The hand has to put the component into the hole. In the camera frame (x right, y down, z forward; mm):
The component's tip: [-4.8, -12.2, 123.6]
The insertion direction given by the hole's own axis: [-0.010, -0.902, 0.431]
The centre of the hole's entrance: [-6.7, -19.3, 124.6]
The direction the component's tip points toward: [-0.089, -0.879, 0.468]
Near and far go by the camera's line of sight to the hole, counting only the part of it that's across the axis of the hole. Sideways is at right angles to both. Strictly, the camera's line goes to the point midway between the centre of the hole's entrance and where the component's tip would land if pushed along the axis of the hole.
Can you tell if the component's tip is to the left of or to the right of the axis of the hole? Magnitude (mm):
1.9 mm right
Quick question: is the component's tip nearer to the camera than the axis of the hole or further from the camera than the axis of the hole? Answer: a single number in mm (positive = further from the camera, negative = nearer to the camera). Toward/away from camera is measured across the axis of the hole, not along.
2.0
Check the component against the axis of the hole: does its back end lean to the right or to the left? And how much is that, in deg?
4.4 degrees right
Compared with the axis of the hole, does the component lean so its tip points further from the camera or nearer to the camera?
further
